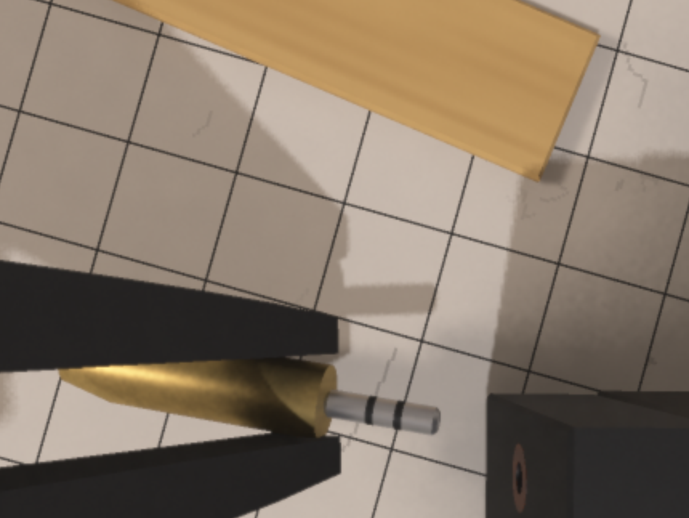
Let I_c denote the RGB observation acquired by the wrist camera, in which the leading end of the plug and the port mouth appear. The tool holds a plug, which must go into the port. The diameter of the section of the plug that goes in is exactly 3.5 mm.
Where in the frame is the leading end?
(438, 422)
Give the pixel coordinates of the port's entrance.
(519, 478)
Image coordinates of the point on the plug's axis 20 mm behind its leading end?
(280, 394)
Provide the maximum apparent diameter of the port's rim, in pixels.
33
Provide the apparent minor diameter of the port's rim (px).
6
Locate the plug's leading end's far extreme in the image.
(440, 422)
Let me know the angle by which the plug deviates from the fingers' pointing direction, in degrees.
63
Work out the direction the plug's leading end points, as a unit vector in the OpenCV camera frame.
[0.96, 0.14, -0.25]
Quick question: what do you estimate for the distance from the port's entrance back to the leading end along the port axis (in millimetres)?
9.2
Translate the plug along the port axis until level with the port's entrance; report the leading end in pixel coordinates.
(516, 422)
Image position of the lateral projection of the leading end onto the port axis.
(440, 477)
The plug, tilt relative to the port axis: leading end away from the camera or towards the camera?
Towards
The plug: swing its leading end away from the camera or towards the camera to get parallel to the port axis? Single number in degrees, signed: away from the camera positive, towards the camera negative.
+14
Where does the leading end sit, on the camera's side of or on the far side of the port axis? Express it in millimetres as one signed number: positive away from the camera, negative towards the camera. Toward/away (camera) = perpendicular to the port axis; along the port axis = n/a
+1.5
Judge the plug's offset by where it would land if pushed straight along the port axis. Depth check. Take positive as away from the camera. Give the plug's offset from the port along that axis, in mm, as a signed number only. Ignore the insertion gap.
+1.5
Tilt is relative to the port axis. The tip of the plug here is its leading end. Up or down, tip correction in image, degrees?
Up 9°
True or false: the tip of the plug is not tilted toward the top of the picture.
True
